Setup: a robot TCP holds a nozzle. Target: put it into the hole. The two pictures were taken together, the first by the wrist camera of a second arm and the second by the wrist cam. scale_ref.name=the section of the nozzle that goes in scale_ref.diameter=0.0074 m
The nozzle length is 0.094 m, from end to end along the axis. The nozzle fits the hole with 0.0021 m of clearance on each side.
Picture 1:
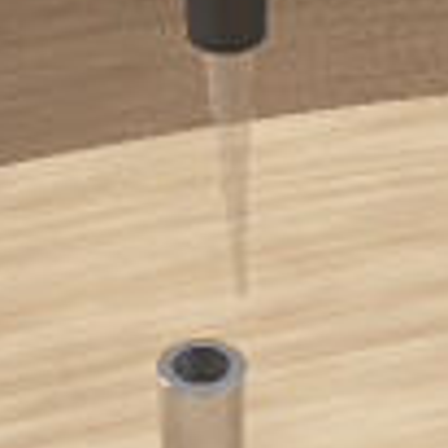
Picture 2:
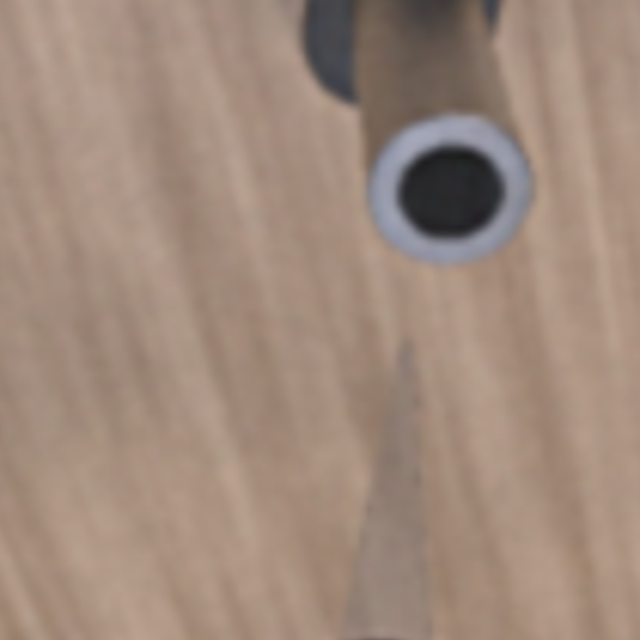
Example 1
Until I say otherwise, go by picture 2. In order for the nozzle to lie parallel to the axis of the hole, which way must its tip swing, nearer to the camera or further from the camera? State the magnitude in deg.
5° nearer
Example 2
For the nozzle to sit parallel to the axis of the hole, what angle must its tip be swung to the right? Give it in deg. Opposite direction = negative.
-5
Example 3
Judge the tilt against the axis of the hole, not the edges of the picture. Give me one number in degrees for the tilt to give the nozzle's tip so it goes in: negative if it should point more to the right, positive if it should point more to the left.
+5°
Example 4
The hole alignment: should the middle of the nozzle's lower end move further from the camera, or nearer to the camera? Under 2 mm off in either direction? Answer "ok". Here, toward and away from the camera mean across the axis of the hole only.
Nearer
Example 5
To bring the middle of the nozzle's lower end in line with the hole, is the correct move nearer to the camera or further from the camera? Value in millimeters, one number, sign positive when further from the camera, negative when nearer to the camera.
-5.8
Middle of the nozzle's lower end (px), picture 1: [241, 296]
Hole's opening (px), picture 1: [201, 365]
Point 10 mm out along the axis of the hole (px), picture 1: [201, 324]
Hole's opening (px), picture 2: [450, 193]
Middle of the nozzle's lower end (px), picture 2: [407, 346]
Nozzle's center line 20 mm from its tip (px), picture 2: [399, 452]
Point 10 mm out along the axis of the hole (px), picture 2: [458, 236]
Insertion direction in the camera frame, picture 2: [-0.14, -0.52, 0.84]
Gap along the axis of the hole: 20.0 mm
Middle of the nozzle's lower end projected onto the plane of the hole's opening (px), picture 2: [395, 250]
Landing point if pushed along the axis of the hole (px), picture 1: [240, 381]
